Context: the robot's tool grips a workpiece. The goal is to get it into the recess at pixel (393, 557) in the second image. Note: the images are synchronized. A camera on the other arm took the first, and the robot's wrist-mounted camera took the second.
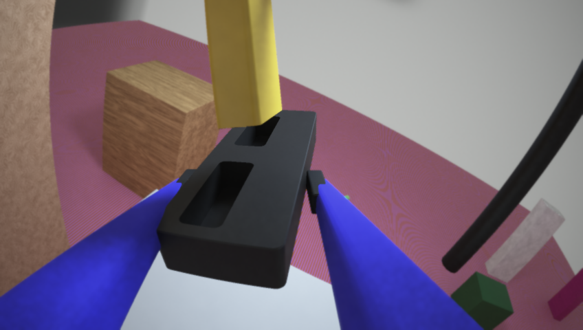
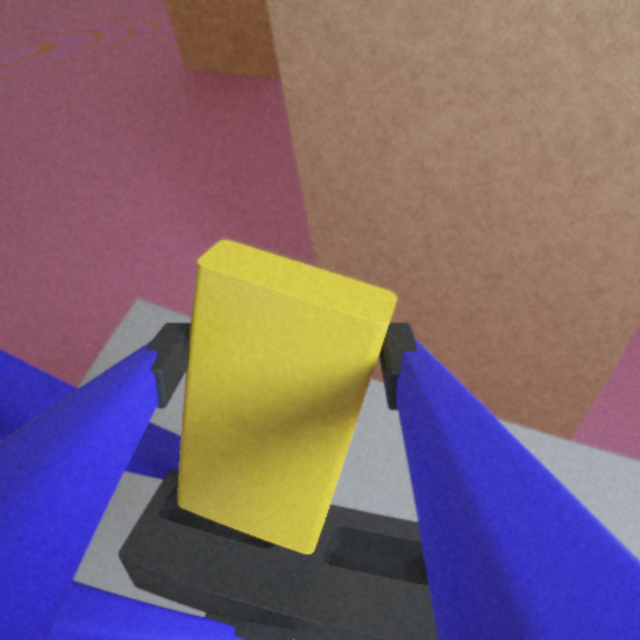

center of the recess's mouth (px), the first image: [259, 129]
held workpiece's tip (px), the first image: [254, 117]
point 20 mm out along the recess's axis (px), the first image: [257, 87]
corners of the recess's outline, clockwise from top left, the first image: [255, 115], [281, 116], [264, 146], [232, 145]
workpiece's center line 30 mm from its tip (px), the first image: [244, 26]
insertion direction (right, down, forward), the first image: [0.01, 0.88, 0.47]
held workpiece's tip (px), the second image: [250, 513]
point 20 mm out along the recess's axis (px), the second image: [398, 515]
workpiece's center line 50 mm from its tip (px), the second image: [282, 354]
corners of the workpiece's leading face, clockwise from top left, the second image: [195, 471], [325, 519], [312, 556], [174, 505]
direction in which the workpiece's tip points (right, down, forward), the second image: [-0.24, 0.84, 0.48]
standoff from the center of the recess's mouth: 18.6 mm
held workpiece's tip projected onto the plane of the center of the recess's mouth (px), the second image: [258, 552]
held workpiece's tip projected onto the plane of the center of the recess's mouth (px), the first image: [257, 168]
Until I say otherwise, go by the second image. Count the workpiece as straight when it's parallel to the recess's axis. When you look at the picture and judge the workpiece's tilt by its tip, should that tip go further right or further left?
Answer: The tip should go further right.
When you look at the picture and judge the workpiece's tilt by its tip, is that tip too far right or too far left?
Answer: The tip is too far left.
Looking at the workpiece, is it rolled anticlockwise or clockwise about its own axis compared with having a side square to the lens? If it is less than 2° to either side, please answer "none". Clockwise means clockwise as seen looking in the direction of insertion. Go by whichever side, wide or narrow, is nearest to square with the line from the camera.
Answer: clockwise
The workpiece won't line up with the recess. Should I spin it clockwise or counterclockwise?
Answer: Spin it 2° clockwise.
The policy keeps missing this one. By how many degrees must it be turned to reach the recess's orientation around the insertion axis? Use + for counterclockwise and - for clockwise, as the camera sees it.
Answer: -2°
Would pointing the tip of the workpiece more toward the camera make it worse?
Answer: Yes
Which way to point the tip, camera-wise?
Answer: Away from the camera.
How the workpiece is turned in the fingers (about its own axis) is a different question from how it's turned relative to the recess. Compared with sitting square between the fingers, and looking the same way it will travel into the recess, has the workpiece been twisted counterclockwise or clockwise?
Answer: clockwise
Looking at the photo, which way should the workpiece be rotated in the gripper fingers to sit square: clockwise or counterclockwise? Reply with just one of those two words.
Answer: counterclockwise
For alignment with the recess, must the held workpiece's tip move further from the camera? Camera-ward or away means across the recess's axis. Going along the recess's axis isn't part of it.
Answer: no
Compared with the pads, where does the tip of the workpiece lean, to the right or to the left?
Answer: left
